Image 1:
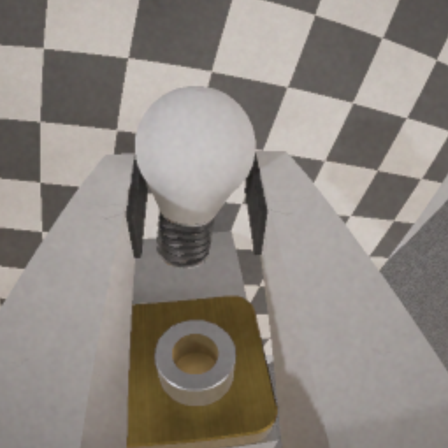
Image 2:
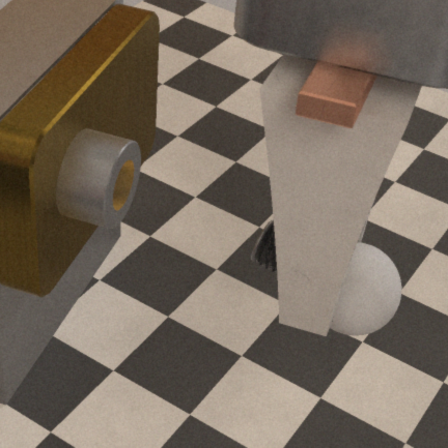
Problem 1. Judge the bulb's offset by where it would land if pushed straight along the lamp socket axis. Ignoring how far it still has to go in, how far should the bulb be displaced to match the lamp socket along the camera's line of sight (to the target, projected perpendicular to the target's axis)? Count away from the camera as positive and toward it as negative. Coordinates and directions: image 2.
-6.1 mm
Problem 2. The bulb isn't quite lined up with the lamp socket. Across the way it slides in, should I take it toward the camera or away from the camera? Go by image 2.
toward
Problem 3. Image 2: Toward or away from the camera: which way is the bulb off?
Away from the camera
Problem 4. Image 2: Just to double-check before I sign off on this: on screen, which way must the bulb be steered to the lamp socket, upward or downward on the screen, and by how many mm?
Upward, 4.8 mm
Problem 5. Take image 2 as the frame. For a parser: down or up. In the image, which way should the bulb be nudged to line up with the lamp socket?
up
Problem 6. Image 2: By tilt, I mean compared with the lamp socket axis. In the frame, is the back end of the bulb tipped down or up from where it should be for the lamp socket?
down
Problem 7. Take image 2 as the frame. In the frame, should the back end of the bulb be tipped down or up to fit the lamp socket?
up
